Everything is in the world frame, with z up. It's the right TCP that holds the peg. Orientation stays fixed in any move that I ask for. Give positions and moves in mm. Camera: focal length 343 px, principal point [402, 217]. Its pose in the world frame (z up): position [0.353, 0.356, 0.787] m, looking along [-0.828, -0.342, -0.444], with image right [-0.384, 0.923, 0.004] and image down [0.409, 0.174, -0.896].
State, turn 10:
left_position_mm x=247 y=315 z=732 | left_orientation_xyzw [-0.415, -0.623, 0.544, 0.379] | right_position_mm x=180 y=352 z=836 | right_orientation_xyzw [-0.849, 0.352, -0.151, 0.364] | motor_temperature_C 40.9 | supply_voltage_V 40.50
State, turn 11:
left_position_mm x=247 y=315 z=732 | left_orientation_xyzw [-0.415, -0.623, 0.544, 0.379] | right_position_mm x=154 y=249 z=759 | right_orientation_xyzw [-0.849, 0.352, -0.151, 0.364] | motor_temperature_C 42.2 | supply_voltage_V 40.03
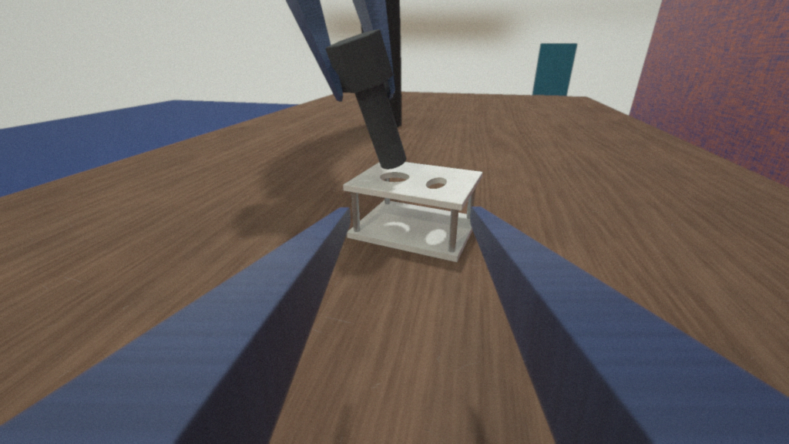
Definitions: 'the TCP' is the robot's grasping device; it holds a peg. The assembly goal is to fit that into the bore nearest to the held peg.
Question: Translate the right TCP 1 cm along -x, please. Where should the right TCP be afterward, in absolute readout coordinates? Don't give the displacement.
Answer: x=144 y=249 z=759
